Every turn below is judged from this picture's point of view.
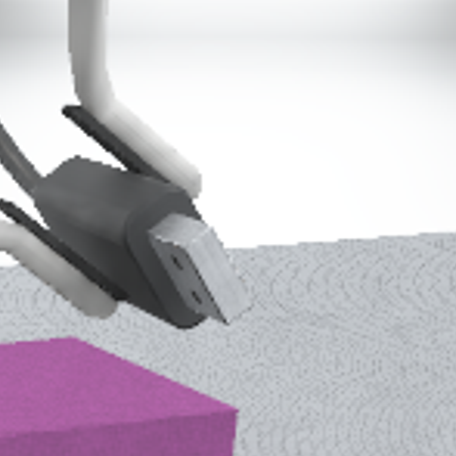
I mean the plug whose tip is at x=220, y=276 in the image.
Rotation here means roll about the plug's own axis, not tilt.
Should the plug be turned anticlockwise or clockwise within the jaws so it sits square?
Anticlockwise
